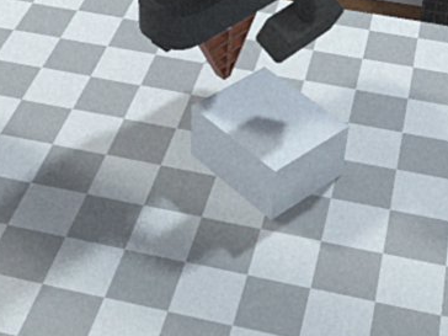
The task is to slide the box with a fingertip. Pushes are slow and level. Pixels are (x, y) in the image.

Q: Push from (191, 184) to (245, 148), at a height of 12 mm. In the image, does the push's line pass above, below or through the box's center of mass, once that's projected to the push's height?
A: Above it

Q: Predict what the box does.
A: It slides, and turns clockwise by about 15° (seen from above).
